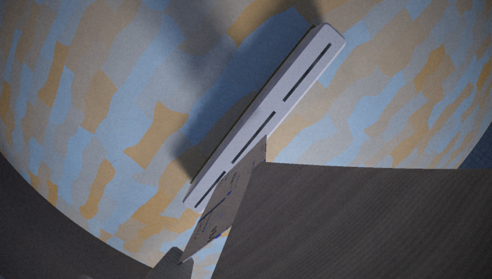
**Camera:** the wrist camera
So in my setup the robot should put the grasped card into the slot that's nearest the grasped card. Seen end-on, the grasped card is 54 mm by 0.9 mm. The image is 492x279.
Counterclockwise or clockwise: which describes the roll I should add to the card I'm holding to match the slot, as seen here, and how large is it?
Counterclockwise, 5.1°.
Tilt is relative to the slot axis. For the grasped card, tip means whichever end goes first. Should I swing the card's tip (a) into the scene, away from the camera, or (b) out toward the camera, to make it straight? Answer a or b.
b
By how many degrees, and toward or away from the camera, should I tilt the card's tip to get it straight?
6.3 degrees, toward the camera.
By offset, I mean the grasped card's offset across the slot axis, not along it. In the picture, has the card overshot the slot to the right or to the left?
It has overshot to the left.
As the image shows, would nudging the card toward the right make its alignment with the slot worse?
No
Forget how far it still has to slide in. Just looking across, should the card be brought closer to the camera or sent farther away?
closer
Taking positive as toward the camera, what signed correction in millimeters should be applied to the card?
+13.0 mm
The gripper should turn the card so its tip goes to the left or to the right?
So the tip goes to the left.
